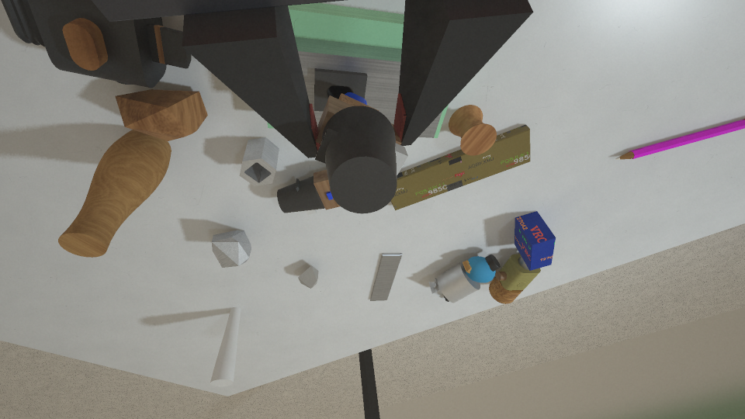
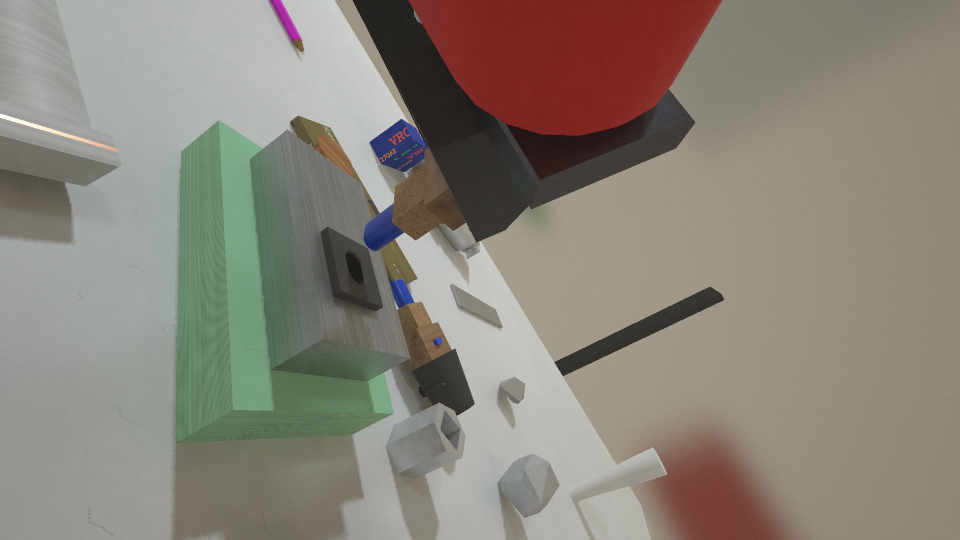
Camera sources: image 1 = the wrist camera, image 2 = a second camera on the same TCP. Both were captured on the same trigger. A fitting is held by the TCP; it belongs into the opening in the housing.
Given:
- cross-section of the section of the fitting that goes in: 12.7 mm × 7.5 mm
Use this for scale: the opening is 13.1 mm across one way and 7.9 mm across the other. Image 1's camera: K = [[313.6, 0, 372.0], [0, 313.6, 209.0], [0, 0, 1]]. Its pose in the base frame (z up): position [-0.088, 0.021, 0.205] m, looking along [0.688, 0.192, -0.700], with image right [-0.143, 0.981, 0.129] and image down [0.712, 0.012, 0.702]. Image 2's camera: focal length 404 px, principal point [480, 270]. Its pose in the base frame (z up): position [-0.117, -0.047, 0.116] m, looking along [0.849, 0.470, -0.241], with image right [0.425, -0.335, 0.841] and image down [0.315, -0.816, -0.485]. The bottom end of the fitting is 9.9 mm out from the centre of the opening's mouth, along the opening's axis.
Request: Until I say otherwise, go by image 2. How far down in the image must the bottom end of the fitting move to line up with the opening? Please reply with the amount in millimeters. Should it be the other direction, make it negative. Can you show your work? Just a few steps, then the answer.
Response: Tip at [372, 237], opening at [356, 267]
Gap along the axis ≈ 9.9 mm
Pushed straight in, it lands at [350, 251]
Its miss has a component of 16.8 px up in the image
Scale that way ≈ 2.9 px/mm
Offset = 16.8 / 2.9 = 5.8 mm
=> +5.8
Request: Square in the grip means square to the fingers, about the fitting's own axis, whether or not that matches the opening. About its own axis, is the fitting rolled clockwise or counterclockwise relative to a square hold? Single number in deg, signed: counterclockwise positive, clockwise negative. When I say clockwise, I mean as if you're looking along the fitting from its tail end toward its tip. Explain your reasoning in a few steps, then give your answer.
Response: Across its tip, its midline runs from [364, 231] to [379, 242]
Square in the fingers, that would run from [364, 235] to [379, 238]
So it's rolled about 30° clockwise
=> -30
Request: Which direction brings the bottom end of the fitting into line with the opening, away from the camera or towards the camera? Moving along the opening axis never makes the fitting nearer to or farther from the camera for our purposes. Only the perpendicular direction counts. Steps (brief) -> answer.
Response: Image 2: tip at [372, 237], opening at [356, 267]
Image 1: tip at [354, 101], opening at [340, 93]
Let g be the gap along the axis, d the offset away from image 2's camera, and s the offset downward in image 2
s ≈ -5.8 mm
In image 2 it looks 10.3 mm out along the axis: 0.88 g + 0.47 d + 0.01 s = 10.3
In image 1 it looks 4.4 mm out along the axis: 0.42 g + 0.79 d + 0.44 s = 4.4
Solving: g = 9.9 mm, d = 3.6 mm
=> Towards
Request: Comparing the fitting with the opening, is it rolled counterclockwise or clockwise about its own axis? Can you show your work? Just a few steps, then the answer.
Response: Across its tip, its midline runs from [364, 231] to [379, 242]
Matched to the opening, that would run from [364, 234] to [379, 240]
So it's rolled about 19° clockwise
=> Clockwise
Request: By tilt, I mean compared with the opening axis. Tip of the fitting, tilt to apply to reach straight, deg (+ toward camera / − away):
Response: 9°
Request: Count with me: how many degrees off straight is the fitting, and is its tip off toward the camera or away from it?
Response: 9 degrees, away from the camera.
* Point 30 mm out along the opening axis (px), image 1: [343, 123]
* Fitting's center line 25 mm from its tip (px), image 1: [356, 119]
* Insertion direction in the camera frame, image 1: [-0.13, -0.70, 0.70]
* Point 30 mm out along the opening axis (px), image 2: [425, 223]
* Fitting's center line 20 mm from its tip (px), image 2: [413, 206]
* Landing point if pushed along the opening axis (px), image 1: [353, 93]
